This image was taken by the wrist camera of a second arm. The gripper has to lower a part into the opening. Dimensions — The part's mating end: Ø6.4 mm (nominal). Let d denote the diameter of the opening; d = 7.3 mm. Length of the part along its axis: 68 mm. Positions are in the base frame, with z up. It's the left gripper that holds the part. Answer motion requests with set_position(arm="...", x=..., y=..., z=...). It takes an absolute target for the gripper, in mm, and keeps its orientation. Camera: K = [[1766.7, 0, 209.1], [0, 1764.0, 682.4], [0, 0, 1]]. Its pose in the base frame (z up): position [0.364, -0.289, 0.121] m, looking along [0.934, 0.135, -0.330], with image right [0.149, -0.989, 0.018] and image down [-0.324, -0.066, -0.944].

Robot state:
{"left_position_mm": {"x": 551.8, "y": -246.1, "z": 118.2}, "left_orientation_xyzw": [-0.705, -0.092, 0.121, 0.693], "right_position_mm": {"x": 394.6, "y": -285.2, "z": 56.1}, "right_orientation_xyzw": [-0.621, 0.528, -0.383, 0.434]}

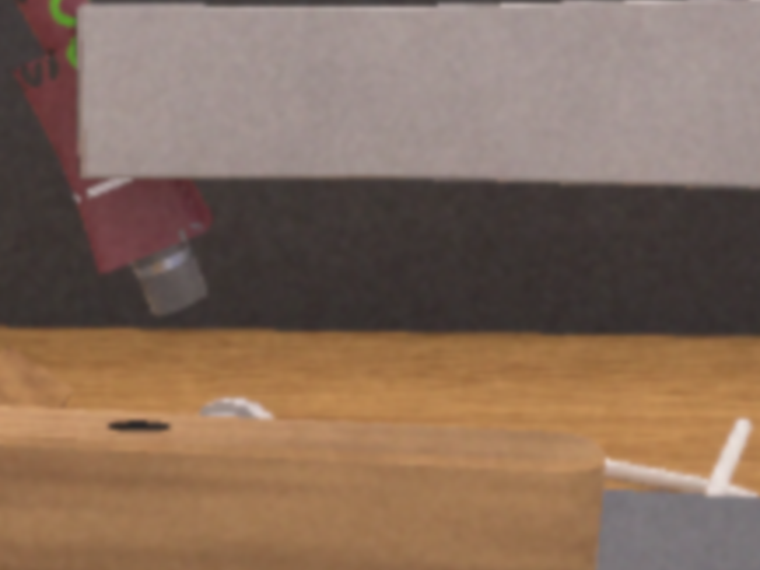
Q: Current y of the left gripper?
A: -246.1 mm
